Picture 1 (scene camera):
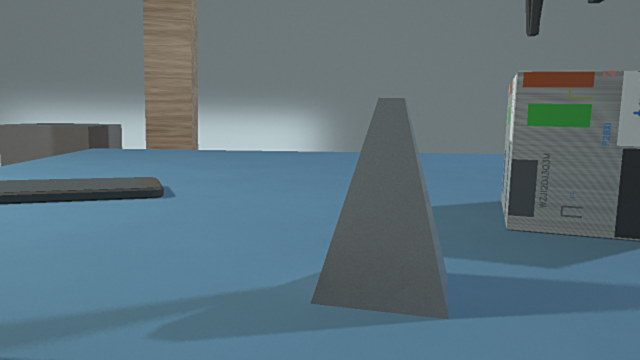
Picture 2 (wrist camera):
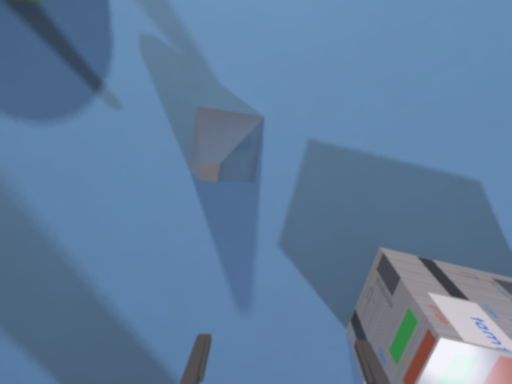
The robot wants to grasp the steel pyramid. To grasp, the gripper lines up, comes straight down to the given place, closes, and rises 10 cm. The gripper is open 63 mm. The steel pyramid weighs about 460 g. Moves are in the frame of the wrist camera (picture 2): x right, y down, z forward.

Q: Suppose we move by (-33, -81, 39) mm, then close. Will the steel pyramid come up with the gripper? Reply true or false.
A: true

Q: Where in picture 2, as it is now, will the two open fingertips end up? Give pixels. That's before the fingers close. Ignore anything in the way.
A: (162, 161) and (274, 164)

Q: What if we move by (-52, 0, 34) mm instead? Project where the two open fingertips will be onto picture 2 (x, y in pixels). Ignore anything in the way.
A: (125, 310) and (240, 314)

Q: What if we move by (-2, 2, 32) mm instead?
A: (215, 315) and (332, 320)

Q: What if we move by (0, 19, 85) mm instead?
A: (227, 311) and (318, 315)
